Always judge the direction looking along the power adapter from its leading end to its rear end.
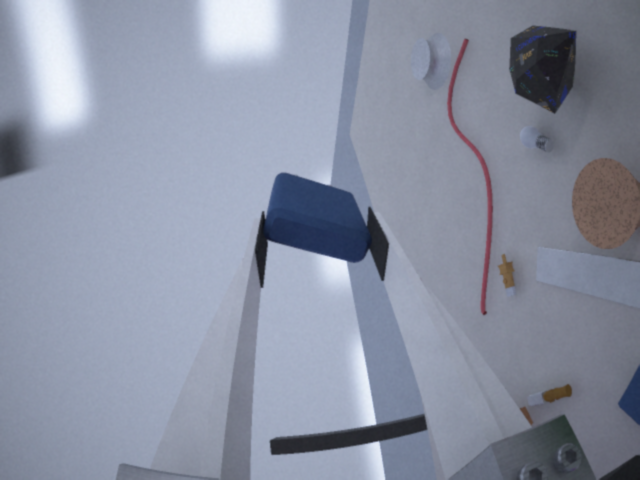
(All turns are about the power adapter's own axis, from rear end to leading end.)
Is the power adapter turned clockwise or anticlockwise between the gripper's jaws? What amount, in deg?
20° anticlockwise
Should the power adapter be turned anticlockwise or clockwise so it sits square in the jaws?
clockwise
